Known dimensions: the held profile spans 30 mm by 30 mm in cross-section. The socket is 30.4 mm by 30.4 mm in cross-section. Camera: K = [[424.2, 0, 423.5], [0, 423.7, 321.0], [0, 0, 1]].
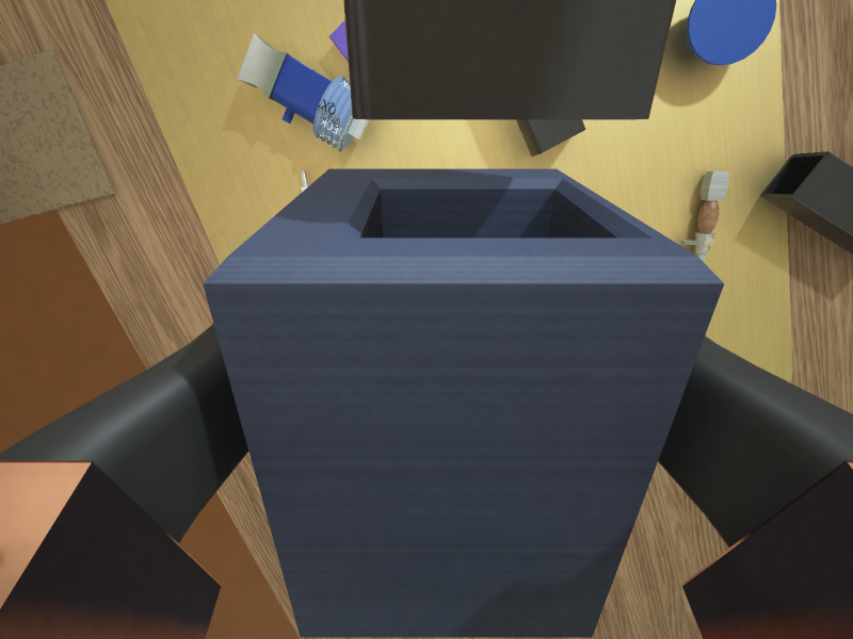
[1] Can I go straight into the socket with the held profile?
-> Yes. It's lined up and straight, so guide it straight in.
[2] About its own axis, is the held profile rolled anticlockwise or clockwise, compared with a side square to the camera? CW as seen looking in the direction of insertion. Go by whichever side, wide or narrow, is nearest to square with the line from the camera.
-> anticlockwise
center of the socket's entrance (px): [478, 200]
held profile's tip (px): [484, 111]
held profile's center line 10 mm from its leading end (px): [490, 15]
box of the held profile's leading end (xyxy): [349, 106, 657, 119]
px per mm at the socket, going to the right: 7.1
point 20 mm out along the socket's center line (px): [488, 30]
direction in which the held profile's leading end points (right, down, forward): [0.00, 0.87, 0.49]
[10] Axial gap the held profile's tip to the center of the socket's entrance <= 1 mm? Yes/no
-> no
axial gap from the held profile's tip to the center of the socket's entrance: 11.4 mm
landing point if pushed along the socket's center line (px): [478, 201]
